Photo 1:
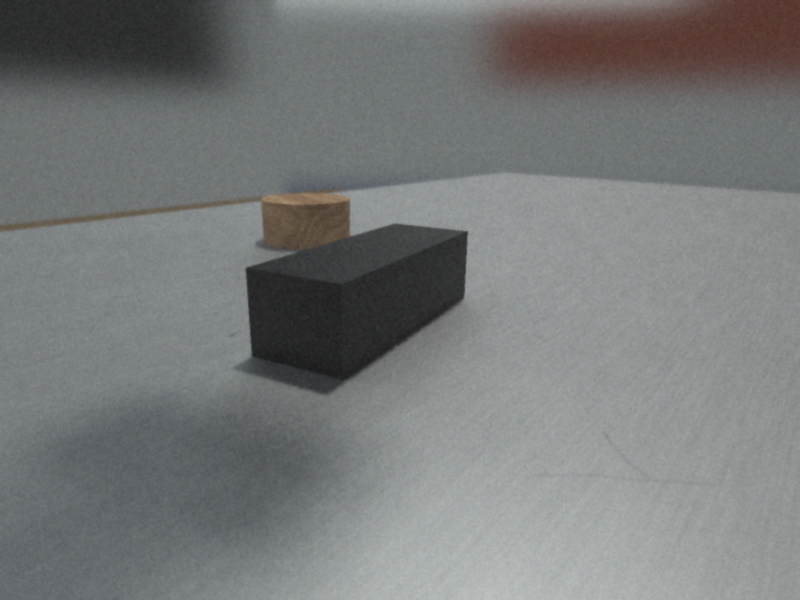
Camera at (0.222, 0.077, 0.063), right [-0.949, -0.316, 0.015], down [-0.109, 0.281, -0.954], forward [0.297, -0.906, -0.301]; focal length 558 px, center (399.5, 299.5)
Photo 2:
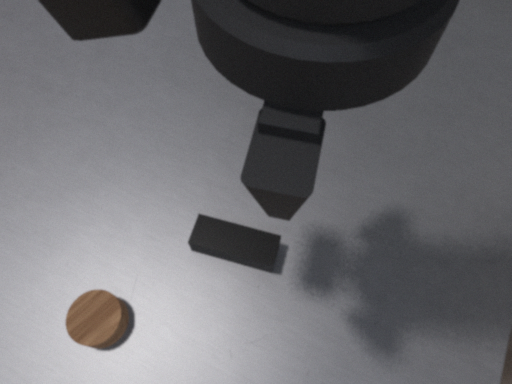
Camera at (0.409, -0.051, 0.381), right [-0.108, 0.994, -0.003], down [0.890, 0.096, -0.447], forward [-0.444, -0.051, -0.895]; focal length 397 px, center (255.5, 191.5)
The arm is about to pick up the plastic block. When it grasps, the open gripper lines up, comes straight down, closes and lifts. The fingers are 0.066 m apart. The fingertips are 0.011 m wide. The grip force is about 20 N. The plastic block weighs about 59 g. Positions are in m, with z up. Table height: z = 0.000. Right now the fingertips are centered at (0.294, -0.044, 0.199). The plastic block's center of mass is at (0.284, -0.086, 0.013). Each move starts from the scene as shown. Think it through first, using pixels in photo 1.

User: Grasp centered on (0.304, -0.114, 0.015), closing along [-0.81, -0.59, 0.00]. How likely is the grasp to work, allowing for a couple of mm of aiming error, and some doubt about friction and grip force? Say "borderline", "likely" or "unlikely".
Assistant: Open fingertips: (263, 260) and (433, 250)
Their height above the table: 0.015 m
Way in: clear.
The fingers overlap it by 0.011 m from their tips.
They only catch its edge, so the first finger pushes it aside.
Answer: unlikely

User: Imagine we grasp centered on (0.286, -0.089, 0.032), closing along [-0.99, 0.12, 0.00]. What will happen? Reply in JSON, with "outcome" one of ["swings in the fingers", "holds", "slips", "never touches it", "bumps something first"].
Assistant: Open fingertips: (286, 216) and (469, 235)
Their height above the table: 0.032 m
Way in: clear.
Between the pads: nothing. They close 0.006 m short of it.
Answer: {"outcome": "never touches it"}

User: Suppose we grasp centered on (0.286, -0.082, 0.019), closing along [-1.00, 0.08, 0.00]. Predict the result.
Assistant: Open fingertips: (276, 257) and (465, 281)
Their height above the table: 0.019 m
Way in: clear.
The fingers overlap it by 0.006 m from their tips.
Width at the pads: 0.031 m
Once gripped, the pads press on it about 5° from head-on.
Weight: about 59 g
Center of mass: (374, 285), 0.005 m horizontally from the middle of where it's gripped
The pads can hold that.
Answer: It's held firmly, and lifts cleanly.

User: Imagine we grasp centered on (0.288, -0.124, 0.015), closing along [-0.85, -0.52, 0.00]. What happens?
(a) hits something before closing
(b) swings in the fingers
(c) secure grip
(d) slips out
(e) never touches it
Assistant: Open fingertips: (313, 257) and (479, 251)
Their height above the table: 0.015 m
Way in: clear.
The fingers overlap it by 0.011 m from their tips.
They meet a corner or a slope.
That's too steep for friction to hold.
Answer: d
